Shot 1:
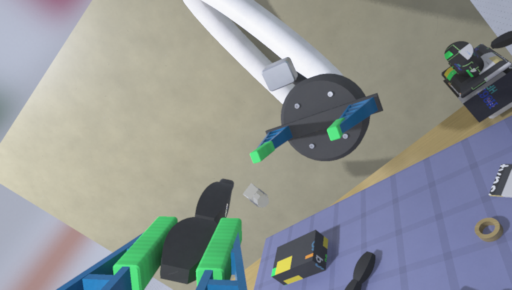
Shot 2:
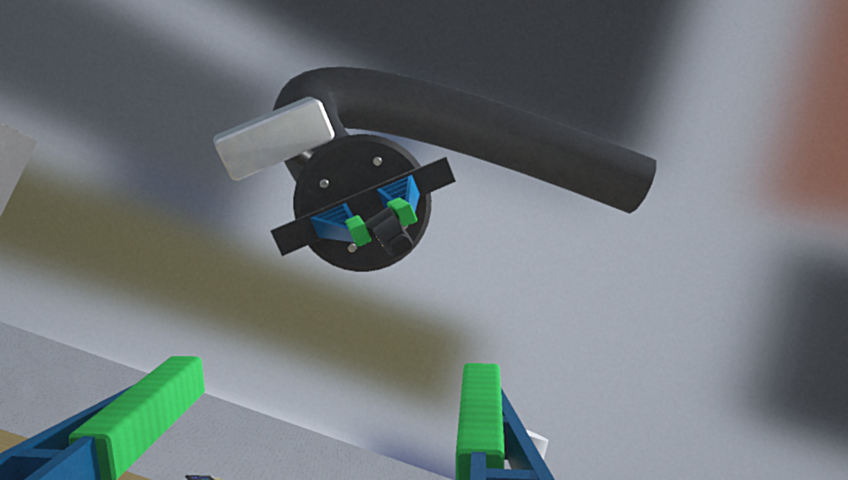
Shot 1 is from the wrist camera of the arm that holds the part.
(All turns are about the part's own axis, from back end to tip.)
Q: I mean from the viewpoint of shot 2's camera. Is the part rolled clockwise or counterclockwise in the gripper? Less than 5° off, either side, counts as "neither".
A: counterclockwise
